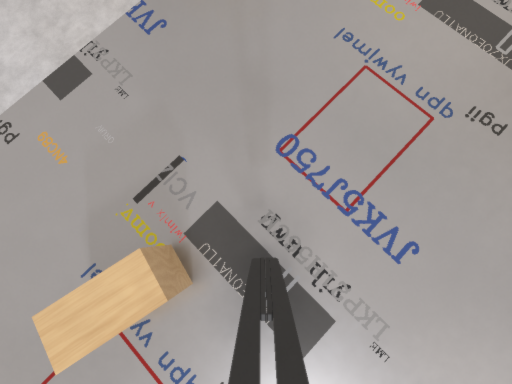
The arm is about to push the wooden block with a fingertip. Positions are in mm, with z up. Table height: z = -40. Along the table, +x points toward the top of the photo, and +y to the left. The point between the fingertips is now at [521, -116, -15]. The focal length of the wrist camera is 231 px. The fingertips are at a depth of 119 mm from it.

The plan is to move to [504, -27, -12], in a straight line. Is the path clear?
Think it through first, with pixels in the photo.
Path of the gripper's tip: [264, 260] to [87, 295]
Height above the table: 25 mm to 28 mm
After 39 mm, a finger hits the wooden block at [166, 299].
Answer: No

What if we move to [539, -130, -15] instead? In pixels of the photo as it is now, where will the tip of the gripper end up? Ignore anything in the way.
[290, 224]
